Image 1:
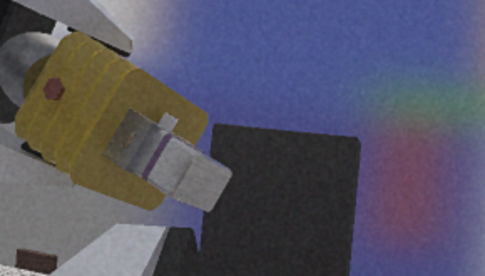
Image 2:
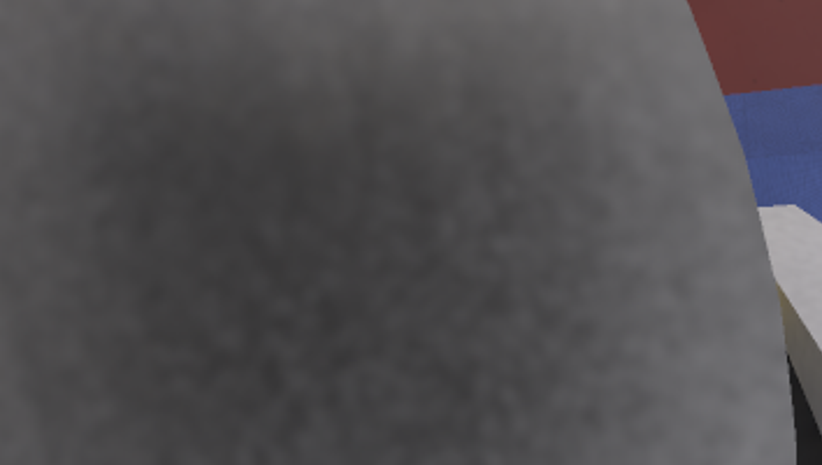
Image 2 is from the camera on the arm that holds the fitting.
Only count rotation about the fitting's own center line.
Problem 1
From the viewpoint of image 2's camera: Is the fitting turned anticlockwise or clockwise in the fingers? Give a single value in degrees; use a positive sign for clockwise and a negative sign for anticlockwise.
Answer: -13
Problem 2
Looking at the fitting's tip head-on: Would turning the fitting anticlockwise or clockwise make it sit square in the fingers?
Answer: Anticlockwise
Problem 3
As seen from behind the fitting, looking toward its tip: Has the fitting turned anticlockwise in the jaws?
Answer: Yes
